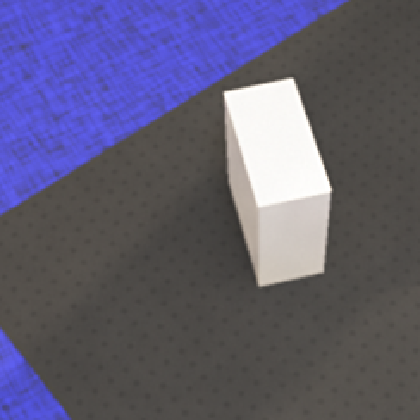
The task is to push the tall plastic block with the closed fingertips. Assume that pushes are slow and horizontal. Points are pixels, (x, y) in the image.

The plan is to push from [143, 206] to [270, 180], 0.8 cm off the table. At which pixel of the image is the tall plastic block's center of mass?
[275, 185]

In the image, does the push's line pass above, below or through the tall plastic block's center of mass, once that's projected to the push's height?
Above it

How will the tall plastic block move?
It slides, and turns clockwise by about 30° (seen from above).
